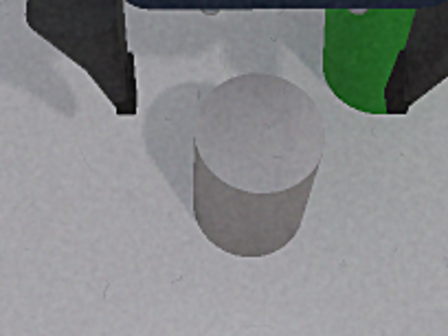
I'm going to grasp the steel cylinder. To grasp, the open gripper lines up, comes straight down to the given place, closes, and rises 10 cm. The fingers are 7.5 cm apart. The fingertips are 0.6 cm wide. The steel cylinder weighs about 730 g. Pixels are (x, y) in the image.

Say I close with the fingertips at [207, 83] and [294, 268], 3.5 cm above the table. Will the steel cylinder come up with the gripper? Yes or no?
Yes
